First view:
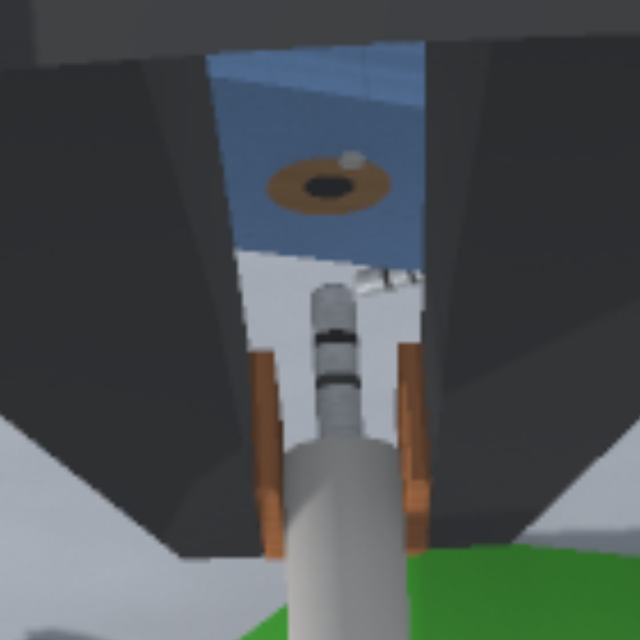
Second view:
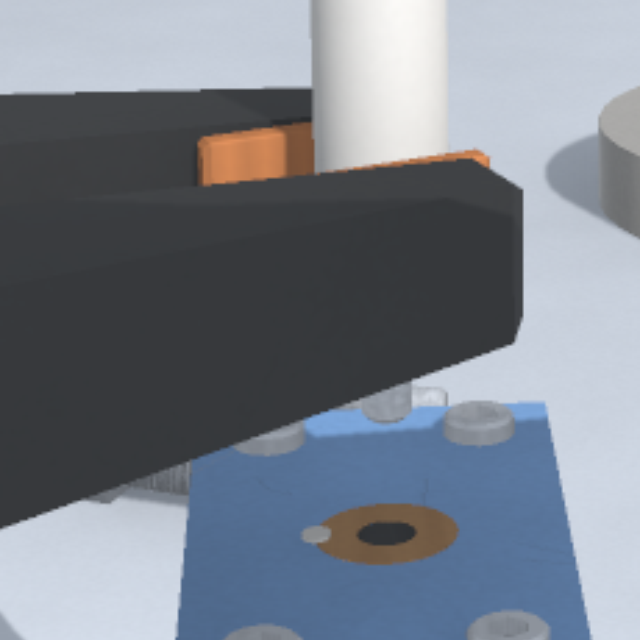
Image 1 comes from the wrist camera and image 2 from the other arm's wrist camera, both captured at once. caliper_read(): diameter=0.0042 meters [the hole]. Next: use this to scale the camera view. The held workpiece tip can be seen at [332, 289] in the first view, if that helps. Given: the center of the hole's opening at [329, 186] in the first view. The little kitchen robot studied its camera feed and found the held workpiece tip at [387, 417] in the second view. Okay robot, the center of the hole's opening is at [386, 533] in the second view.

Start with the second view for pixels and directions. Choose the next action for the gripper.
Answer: It's lined up and straight, so guide it straight in.
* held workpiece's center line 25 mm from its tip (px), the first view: [347, 596]
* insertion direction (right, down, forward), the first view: [0.00, -0.96, 0.27]
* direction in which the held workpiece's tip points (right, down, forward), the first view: [0.01, -0.96, 0.27]
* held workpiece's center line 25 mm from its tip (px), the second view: [380, 75]
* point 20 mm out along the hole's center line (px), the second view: [381, 270]
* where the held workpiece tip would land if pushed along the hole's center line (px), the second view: [389, 534]
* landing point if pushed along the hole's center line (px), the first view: [325, 187]
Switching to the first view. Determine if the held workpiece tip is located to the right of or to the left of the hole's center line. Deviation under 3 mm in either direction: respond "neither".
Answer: neither
